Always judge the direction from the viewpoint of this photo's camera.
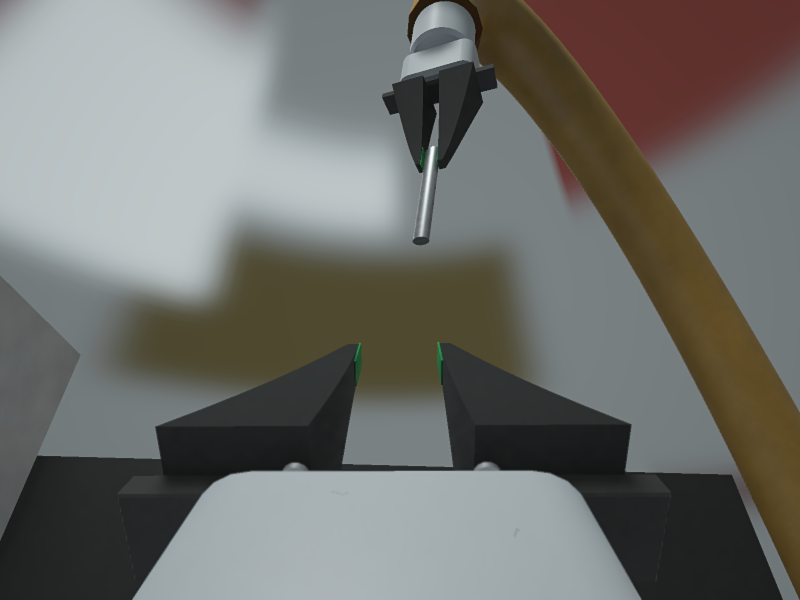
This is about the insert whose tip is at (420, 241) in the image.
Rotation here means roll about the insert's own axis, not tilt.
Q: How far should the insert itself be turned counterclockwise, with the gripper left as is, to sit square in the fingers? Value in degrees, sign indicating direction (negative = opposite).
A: -10
